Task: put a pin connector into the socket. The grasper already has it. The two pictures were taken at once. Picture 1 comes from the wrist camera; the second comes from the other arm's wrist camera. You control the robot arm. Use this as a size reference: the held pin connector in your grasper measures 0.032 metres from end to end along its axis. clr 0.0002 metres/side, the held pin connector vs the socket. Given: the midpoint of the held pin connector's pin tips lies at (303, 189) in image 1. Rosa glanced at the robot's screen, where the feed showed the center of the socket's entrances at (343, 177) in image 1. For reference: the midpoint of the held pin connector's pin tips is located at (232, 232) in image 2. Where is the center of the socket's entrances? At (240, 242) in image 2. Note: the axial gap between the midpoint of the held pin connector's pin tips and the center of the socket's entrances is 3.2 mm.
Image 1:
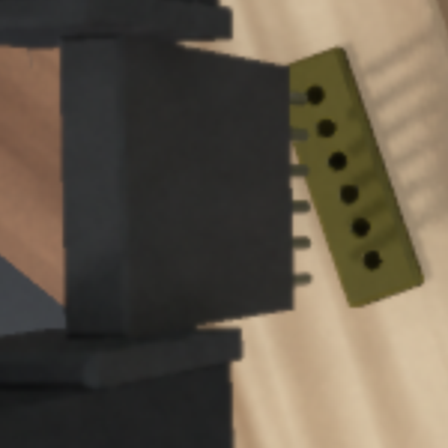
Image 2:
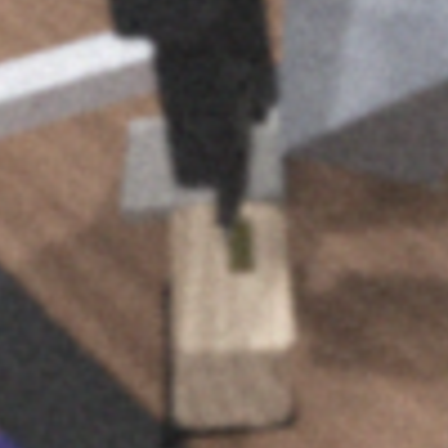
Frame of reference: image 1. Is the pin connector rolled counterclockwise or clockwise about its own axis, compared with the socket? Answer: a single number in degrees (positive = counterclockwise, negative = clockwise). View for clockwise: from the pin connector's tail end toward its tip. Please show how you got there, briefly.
Across its tip, its midline runs from (300, 94) to (305, 284)
Matched to the socket, that would run from (272, 99) to (334, 278)
So it's rolled about 18° clockwise
Final answer: -18

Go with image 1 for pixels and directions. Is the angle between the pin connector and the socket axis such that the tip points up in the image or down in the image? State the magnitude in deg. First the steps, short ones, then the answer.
Tip at (303, 189)
30 mm back along its center line: (109, 186)
If it were straight, that would be at (109, 186)
The difference has a component of 0.0 px down in the image
At about 18.41 px/mm, that's 0.0 / 18.41 = 0.0 mm
Its tail end leans asin(0.0 / 30) = 0° that way
Final answer: 0 degrees

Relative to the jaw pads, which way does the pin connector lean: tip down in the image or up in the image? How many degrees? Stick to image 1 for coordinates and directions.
Down, 1 degree

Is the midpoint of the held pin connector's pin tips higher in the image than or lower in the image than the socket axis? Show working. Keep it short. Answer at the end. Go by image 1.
Tip at (303, 189), socket at (343, 177)
Gap along the axis ≈ 3.2 mm
Pushed straight in, it lands at (318, 189)
Its miss has a component of 12.6 px down in the image
Scale that way ≈ 13.84 px/mm
Offset = 12.6 / 13.84 = 0.9 mm
Final answer: Lower

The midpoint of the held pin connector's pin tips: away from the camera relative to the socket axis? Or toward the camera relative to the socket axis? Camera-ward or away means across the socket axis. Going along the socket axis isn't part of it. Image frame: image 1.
Away

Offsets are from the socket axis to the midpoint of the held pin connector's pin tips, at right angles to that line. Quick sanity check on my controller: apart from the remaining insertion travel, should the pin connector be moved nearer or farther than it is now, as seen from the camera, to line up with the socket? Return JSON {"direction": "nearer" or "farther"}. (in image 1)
{"direction": "nearer"}
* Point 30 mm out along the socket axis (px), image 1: (166, 171)
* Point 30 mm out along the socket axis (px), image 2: (244, 133)
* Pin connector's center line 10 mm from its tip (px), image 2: (233, 197)
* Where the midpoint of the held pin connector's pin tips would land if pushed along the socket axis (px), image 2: (232, 243)

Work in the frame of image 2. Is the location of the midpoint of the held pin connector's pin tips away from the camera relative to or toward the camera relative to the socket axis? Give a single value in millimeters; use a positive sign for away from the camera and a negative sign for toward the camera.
-0.3
